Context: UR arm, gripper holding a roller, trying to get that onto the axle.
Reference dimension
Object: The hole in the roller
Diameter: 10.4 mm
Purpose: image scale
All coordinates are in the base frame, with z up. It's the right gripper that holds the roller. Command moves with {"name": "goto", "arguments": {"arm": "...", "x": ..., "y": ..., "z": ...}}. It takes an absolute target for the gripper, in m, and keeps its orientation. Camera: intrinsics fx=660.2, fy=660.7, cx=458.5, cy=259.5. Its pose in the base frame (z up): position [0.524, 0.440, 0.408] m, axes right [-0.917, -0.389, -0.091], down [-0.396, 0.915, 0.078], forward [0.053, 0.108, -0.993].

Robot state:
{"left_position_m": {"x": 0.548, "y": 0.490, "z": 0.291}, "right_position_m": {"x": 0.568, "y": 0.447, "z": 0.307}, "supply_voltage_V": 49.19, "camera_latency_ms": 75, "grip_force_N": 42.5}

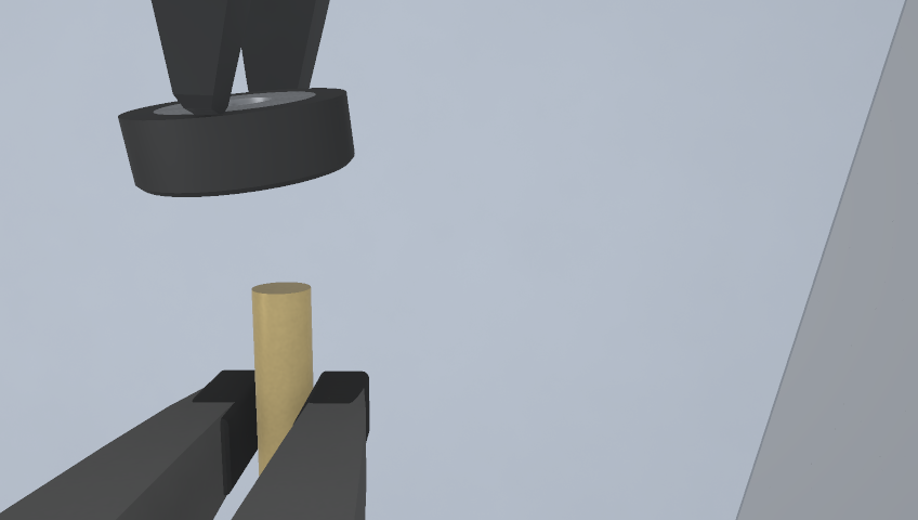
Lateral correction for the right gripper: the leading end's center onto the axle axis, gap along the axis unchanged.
{"name": "goto", "arguments": {"arm": "right", "x": 0.566, "y": 0.446, "z": 0.302}}

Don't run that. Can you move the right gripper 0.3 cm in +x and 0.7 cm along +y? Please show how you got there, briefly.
Now at {"x": 0.568, "y": 0.447, "z": 0.307}
Move by {"x": 0.003, "y": 0.007, "z": 0.000}
x: 0.568 + 0.003 = 0.571
y: 0.447 + 0.007 = 0.454
z: 0.307 + 0.000 = 0.307
Answer: {"name": "goto", "arguments": {"arm": "right", "x": 0.571, "y": 0.454, "z": 0.307}}
